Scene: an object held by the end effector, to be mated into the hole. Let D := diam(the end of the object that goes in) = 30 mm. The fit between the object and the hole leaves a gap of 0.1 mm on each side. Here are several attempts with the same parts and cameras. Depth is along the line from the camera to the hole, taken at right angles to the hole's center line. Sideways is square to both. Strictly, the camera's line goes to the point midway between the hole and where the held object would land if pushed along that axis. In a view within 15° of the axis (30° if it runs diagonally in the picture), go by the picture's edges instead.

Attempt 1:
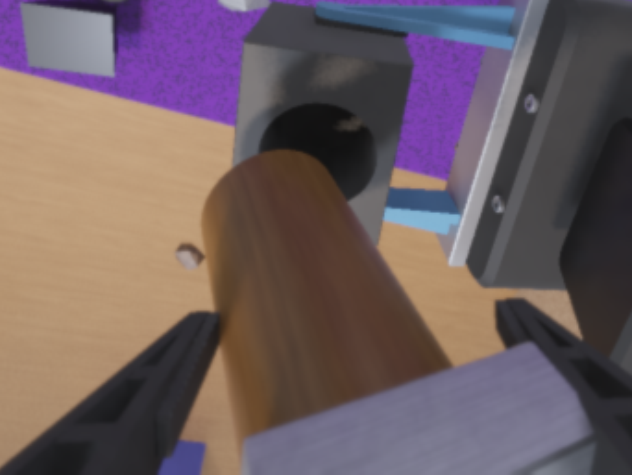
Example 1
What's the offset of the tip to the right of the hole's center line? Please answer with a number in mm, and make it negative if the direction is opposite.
-9.2

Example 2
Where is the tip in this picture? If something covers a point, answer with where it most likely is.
(269, 205)

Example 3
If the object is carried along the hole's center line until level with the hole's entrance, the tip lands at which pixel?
(278, 171)

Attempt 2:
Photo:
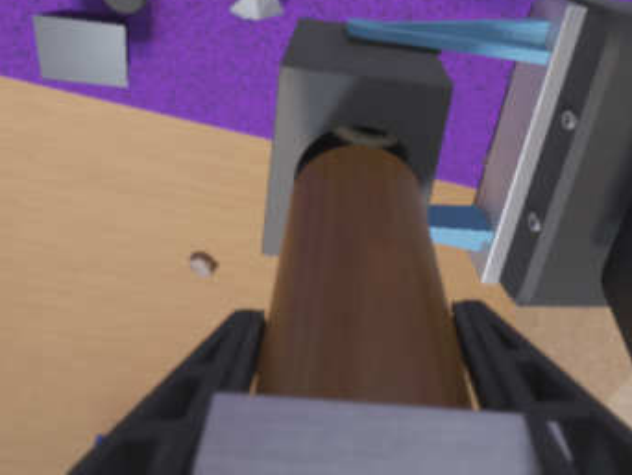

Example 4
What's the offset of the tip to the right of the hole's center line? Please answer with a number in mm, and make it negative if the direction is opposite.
0.0

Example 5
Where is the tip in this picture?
(355, 198)

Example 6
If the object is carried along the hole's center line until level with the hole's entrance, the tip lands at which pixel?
(355, 181)

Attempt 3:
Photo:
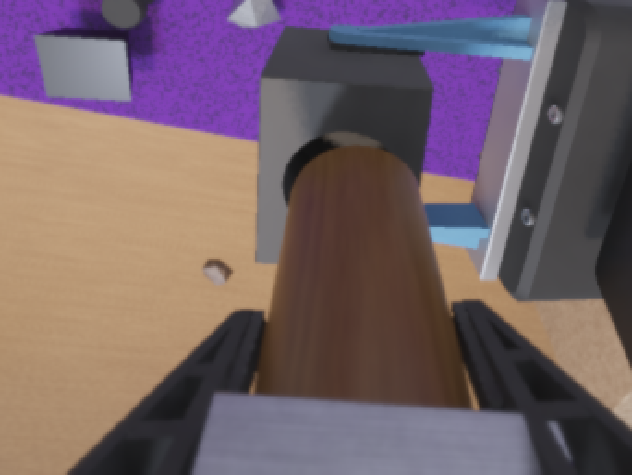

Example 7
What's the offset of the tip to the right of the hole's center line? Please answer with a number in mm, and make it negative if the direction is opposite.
+3.2

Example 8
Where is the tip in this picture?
(355, 198)

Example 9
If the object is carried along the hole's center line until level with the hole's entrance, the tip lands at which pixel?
(355, 179)

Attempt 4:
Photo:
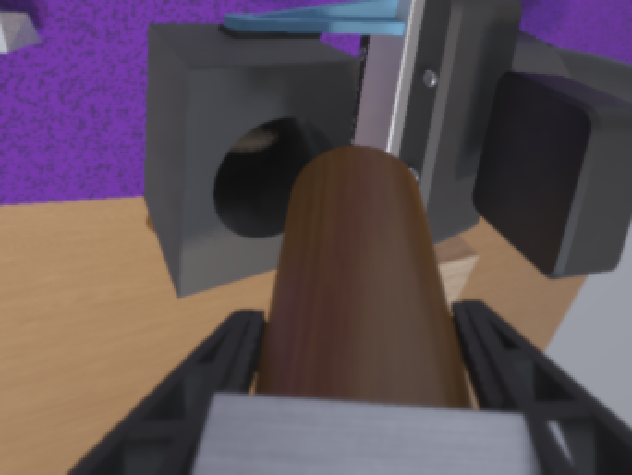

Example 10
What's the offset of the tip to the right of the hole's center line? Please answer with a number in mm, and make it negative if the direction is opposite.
+9.4

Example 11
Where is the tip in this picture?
(355, 198)

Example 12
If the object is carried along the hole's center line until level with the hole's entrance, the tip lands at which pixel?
(332, 176)

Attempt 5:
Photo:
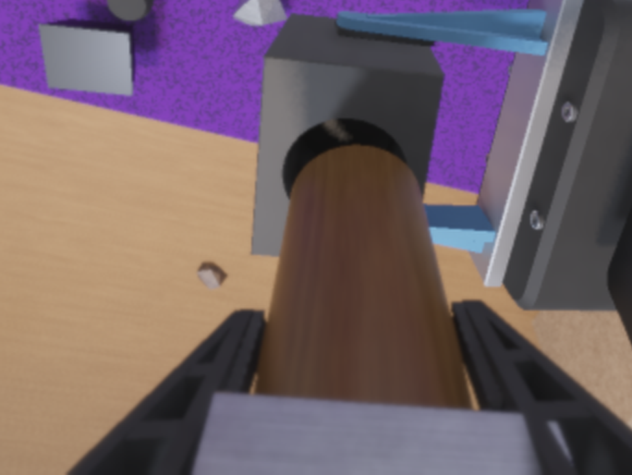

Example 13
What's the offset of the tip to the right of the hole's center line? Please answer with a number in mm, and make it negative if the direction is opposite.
+2.6

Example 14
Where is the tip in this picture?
(355, 198)

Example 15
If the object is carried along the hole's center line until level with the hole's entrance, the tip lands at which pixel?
(356, 188)

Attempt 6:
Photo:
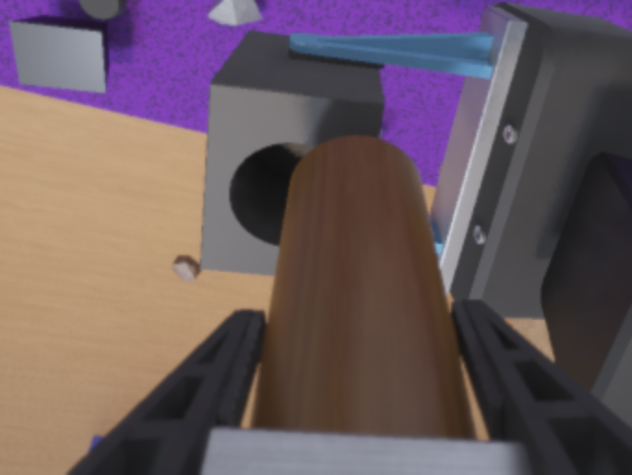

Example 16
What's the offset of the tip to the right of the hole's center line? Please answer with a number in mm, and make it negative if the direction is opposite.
+15.4

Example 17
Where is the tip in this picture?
(356, 185)

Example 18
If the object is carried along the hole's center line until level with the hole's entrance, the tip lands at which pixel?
(355, 168)
